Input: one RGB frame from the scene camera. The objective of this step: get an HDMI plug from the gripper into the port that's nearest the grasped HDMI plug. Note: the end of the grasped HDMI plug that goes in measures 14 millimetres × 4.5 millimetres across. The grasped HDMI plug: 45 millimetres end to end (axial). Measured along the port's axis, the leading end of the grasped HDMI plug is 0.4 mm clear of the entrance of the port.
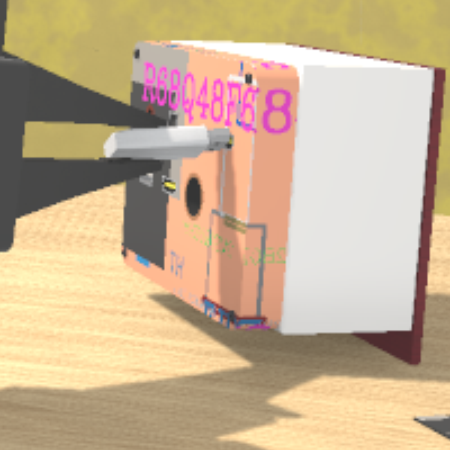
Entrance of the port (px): (225, 140)
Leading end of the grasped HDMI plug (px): (223, 140)
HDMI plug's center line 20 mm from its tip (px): (173, 143)
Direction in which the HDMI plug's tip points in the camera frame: [0.95, -0.05, 0.29]
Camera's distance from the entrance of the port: 55.7 cm
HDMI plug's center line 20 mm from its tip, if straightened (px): (174, 139)
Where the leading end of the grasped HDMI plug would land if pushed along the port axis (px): (225, 140)

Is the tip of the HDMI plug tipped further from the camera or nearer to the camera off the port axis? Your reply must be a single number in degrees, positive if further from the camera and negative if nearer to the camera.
-1

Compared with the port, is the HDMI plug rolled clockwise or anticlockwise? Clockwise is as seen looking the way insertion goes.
Anticlockwise

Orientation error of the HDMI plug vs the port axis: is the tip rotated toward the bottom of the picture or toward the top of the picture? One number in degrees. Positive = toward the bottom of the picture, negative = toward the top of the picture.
-3

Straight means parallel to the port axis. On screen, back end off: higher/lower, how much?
Lower, 3°
